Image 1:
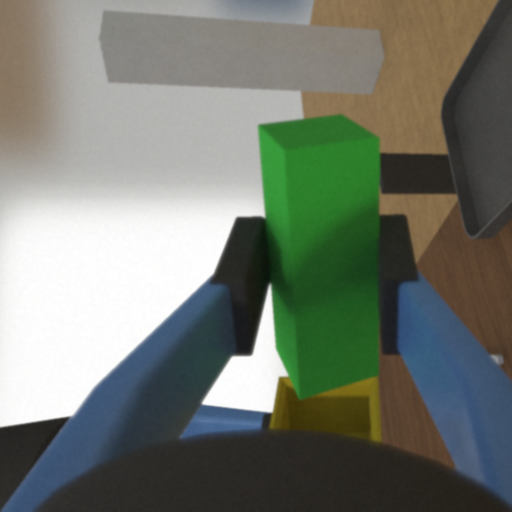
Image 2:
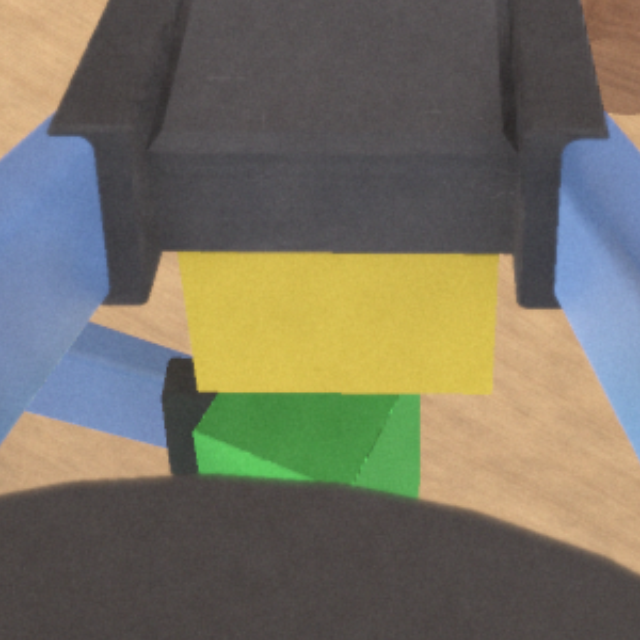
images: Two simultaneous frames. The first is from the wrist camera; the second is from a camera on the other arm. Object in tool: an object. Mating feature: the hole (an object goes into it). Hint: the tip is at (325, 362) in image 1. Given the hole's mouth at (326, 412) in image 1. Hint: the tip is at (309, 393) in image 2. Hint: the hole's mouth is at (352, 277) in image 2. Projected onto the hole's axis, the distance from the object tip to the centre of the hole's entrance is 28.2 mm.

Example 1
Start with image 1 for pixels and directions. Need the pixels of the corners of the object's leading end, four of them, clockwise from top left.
(275, 349), (347, 330), (378, 376), (299, 400)
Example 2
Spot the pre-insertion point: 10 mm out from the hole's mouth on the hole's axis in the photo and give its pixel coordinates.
(325, 390)
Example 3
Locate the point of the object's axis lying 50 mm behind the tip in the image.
(319, 224)
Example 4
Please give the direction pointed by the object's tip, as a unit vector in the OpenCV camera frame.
[0.01, 0.92, 0.38]
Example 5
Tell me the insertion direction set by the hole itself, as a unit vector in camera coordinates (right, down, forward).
[0.01, 0.93, 0.38]
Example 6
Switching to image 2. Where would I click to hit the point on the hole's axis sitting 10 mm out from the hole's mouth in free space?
(354, 323)
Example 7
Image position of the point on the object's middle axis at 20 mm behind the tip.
(314, 468)
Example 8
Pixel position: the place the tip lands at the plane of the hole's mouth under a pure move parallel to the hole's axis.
(300, 271)
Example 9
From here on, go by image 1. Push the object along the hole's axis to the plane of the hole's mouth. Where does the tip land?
(328, 428)
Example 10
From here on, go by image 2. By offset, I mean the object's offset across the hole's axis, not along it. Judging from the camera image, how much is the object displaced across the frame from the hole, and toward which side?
7.4 mm toward the left
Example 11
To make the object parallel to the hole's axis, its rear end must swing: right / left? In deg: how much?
0°
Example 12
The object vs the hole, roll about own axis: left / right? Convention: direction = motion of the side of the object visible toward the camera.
Left
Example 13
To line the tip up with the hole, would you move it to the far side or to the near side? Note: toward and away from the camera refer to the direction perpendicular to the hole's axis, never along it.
Near side
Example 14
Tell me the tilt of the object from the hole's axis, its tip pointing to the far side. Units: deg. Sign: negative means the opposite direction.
0
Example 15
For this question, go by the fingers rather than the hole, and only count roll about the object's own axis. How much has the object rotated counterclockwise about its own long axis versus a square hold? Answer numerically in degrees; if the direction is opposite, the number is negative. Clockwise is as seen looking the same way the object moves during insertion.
23
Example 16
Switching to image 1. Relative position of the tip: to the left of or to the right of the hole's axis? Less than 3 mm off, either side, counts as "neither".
neither
